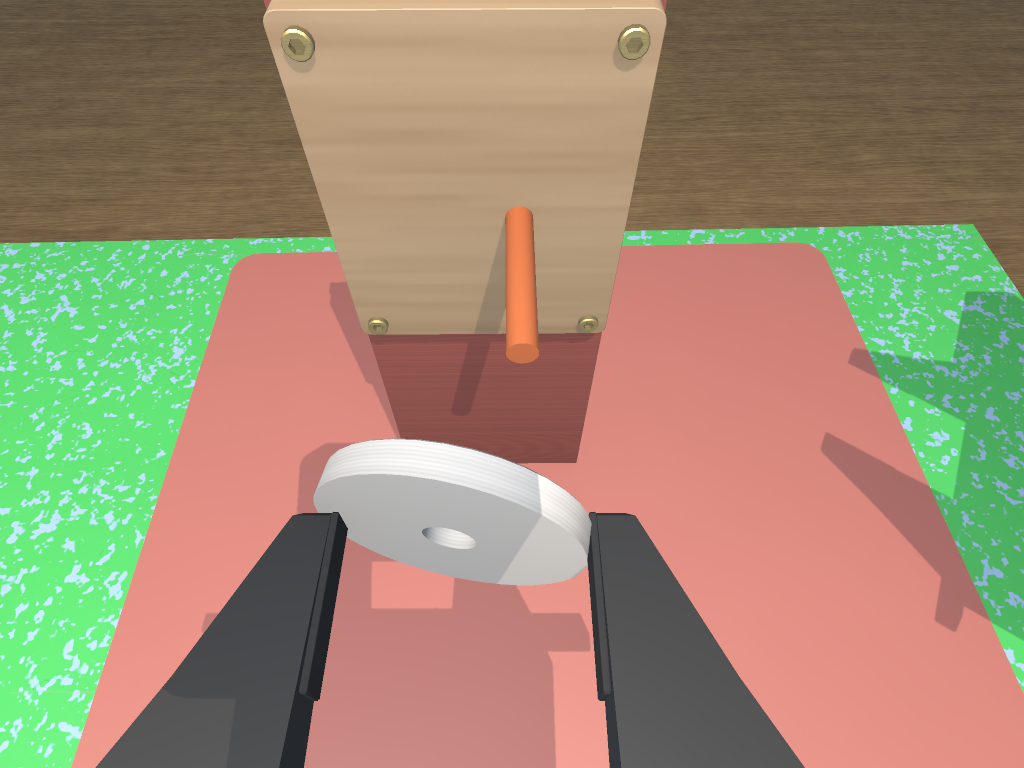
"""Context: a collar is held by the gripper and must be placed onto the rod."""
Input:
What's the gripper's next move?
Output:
Swing the collar's back end 12° right, pivoting on its leading end. Move the collar 11 mm right and 14 mm to the far side. Then guide it straight on.
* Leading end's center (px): (457, 505)
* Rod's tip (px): (522, 353)
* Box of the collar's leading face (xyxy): [327, 437, 591, 555]
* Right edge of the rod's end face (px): (539, 353)
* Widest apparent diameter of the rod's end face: 33 px
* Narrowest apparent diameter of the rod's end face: 20 px
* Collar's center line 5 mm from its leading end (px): (449, 538)
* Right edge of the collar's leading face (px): (590, 531)
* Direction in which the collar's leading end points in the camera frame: [0.19, -0.82, 0.55]
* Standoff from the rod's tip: 38 mm
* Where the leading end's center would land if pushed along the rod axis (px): (466, 307)
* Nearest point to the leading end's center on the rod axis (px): (527, 538)
